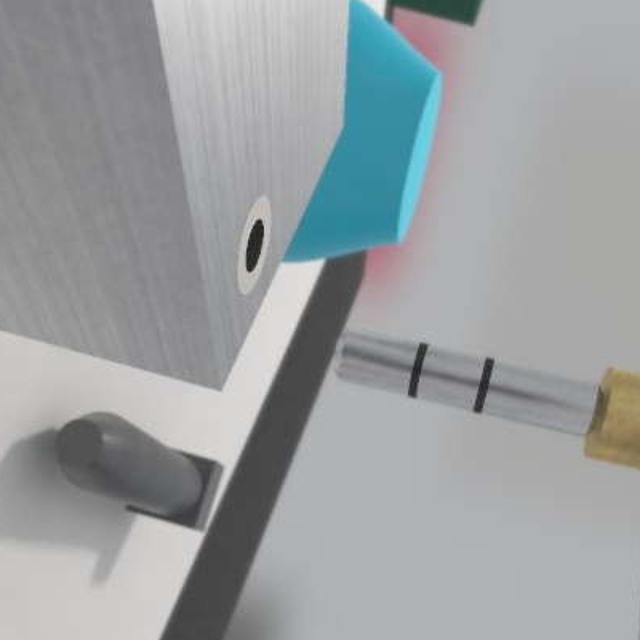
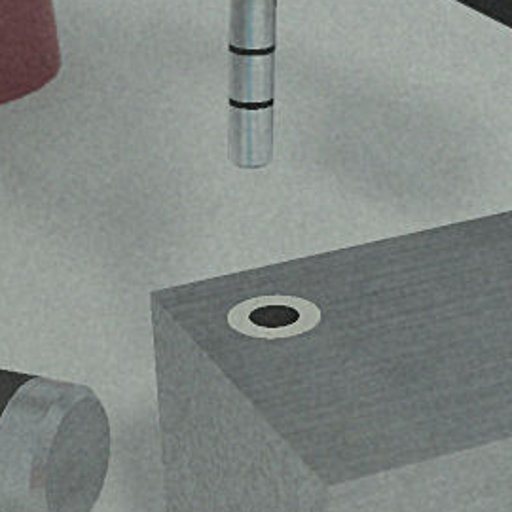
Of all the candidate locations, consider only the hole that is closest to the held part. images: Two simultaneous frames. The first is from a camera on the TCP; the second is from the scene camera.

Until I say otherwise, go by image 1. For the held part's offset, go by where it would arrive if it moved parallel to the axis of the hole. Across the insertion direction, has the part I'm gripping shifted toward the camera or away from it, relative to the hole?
It has shifted toward the camera.
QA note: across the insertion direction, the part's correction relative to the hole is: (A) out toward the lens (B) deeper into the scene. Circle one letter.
B
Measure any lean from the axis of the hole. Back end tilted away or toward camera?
toward
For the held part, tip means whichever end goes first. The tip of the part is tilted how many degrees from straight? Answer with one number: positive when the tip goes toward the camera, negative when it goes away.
-3°
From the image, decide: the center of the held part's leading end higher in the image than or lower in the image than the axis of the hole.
Lower
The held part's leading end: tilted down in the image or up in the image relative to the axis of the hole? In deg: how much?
2° down
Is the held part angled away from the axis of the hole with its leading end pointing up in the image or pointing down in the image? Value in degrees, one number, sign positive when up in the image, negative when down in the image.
-2
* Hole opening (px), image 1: (254, 246)
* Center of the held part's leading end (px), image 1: (338, 352)
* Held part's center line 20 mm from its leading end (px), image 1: (509, 391)
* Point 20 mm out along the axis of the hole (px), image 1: (401, 285)
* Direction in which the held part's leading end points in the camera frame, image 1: [-0.97, -0.24, 0.09]
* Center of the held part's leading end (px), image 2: (250, 163)
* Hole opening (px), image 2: (274, 316)
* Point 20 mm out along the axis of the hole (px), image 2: (269, 180)
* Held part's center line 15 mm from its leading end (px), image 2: (251, 59)
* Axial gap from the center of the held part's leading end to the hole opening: 0.0160 m
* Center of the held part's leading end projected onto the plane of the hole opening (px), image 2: (254, 266)
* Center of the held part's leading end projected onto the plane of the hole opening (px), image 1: (206, 315)
